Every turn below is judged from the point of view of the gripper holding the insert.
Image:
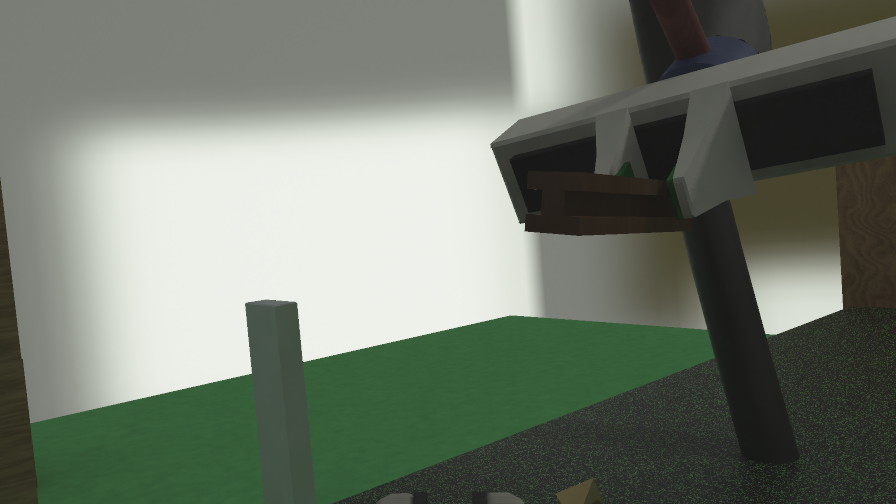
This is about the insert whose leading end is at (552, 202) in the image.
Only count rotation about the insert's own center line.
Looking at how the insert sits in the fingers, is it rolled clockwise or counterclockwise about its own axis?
counterclockwise

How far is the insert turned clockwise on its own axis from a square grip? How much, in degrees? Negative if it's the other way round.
-13
